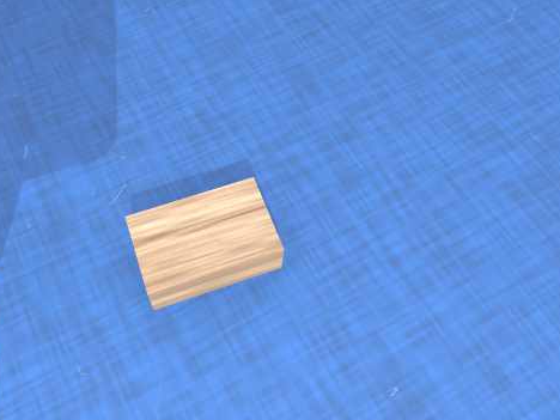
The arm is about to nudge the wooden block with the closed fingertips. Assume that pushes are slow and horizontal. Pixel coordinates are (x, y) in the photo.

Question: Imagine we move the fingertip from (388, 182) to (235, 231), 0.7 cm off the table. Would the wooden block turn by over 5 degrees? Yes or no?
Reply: No
